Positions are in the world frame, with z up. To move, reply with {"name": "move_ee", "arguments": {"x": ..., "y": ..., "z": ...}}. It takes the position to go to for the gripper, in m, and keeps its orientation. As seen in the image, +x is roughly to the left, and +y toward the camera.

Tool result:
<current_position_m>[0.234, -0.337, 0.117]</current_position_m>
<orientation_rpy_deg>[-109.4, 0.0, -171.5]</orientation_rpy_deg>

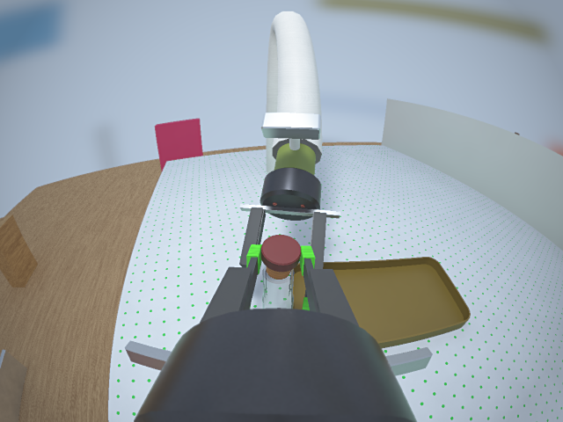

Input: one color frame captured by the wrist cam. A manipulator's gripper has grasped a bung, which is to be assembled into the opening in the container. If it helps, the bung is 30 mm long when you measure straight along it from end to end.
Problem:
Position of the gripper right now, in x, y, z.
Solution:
[0.234, -0.337, 0.117]
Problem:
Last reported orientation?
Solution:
[-109.4, 0.0, -171.5]
